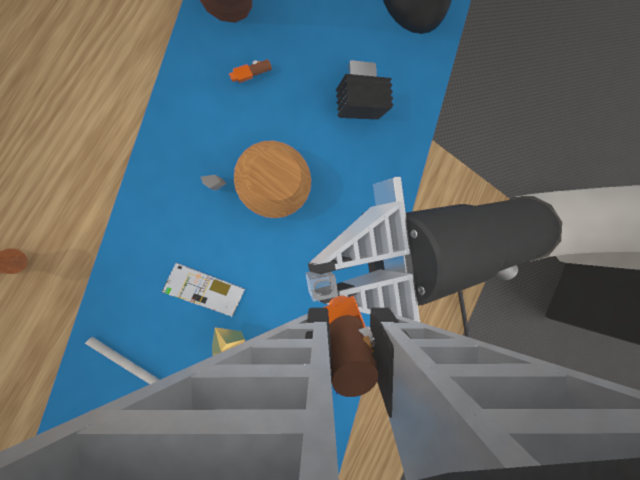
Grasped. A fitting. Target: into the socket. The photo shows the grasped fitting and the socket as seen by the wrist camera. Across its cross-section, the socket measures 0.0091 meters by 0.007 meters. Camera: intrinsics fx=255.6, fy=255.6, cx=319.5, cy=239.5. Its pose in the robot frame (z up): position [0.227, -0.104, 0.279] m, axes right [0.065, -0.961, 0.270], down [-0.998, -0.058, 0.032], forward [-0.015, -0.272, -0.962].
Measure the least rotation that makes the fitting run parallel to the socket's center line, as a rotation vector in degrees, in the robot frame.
[8, 5, -1]
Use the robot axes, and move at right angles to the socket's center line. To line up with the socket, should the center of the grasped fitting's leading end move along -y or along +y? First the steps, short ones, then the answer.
Move right ≈ -1.0 mm, along [0.07, -0.99, 0.13]
Move down in the image ≈ 1.2 mm, along [-1.00, -0.07, 0.00]
y: -1.0 × -0.99 + 1.2 × -0.07 = 0.9 mm
=> +y
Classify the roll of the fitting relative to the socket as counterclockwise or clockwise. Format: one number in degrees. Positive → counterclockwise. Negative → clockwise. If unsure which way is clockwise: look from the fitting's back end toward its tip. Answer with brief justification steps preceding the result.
Across its tip, its midline runs from [329, 307] to [349, 299]
Matched to the socket, that would run from [329, 305] to [350, 302]
So it's rolled about 13° counterclockwise
=> +13
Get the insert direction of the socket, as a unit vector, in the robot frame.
[0.01, -0.13, -0.99]
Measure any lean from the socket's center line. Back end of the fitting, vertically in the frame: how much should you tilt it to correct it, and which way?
4°, up
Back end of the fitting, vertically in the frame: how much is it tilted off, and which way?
4°, down
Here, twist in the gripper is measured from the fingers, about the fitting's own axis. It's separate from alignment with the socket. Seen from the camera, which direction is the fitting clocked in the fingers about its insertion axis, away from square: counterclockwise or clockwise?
counterclockwise
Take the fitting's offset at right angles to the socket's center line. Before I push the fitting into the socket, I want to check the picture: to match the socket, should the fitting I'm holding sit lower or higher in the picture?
lower
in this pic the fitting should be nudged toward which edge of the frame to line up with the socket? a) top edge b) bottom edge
b
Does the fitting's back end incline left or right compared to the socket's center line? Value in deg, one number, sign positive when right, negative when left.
-8
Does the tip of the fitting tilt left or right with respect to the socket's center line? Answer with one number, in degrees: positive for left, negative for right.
-8
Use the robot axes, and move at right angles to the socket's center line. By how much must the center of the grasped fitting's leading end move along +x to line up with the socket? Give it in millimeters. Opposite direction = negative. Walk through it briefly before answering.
Move right ≈ -1.0 mm, along [0.07, -0.99, 0.13]
Move down in the image ≈ 1.2 mm, along [-1.00, -0.07, 0.00]
x: -1.0 × 0.07 + 1.2 × -1.0 = -1.3 mm
=> -1.3
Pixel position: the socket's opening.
[324, 288]
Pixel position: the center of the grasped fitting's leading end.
[339, 303]
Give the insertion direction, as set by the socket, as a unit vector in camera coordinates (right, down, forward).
[-0.14, -0.04, 0.99]
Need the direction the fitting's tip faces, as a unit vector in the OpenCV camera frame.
[0.00, -0.11, 0.99]
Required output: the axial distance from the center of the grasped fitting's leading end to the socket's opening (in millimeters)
30.5 mm
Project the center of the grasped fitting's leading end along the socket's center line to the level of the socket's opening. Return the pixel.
[326, 285]
